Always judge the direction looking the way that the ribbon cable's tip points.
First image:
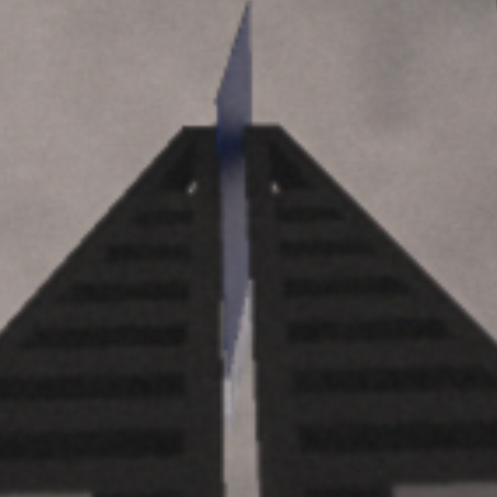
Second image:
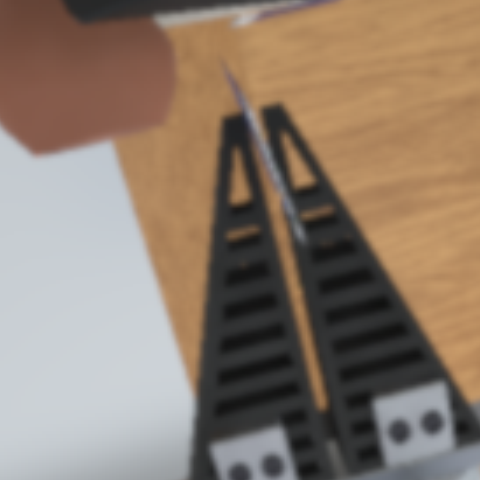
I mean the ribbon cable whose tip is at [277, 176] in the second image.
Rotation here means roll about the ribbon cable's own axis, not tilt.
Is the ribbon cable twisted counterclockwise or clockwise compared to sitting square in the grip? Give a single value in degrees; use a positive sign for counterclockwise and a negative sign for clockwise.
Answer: -11
